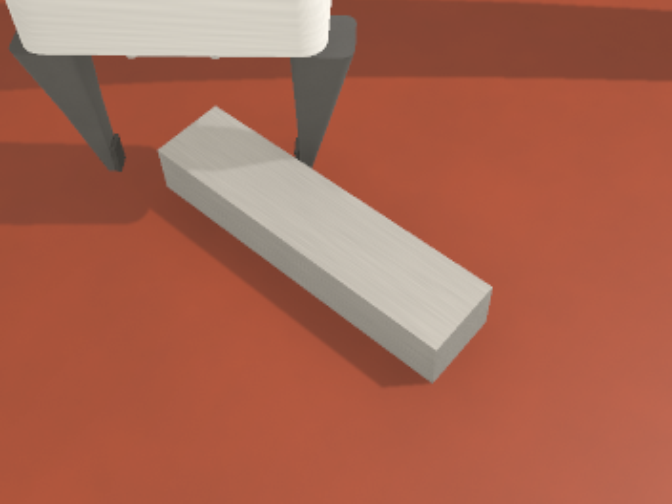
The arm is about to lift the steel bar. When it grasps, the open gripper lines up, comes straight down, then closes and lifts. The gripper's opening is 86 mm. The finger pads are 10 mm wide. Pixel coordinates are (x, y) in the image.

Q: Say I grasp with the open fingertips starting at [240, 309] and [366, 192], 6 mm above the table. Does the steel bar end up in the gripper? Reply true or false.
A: true
